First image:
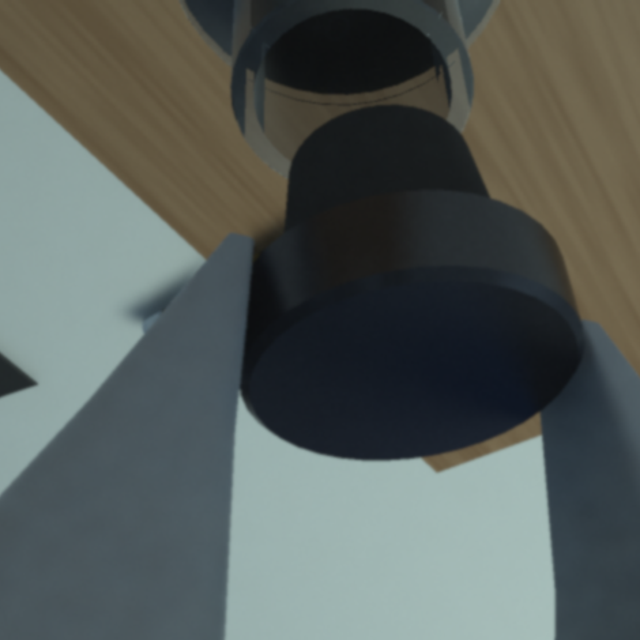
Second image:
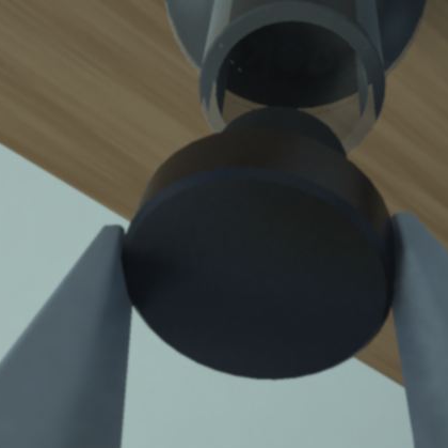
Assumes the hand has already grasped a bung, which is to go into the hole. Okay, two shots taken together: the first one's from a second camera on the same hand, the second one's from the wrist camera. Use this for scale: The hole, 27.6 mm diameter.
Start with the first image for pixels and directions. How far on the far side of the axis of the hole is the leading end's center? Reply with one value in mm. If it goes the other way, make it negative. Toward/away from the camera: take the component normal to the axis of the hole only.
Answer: -2.0
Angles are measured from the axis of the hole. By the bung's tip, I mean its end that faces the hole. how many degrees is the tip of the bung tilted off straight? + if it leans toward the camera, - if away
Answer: +6°
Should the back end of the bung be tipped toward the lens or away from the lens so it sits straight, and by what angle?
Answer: Toward the lens, 6°
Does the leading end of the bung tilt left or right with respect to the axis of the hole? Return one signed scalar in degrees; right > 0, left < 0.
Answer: -3
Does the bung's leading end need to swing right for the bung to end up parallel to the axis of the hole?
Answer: Yes
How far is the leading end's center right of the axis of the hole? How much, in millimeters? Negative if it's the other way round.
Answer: 2.6
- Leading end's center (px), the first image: (380, 177)
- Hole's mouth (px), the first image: (353, 101)
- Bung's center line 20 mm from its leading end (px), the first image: (401, 304)
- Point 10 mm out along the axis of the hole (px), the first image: (357, 147)
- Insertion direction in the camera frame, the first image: [-0.08, -0.81, 0.58]
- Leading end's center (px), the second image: (279, 170)
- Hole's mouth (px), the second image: (291, 95)
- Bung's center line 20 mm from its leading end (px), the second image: (263, 243)
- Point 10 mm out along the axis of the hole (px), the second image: (290, 126)
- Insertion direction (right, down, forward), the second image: [0.06, -0.74, 0.67]
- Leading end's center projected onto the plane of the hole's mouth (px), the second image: (282, 109)
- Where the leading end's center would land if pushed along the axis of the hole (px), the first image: (371, 87)
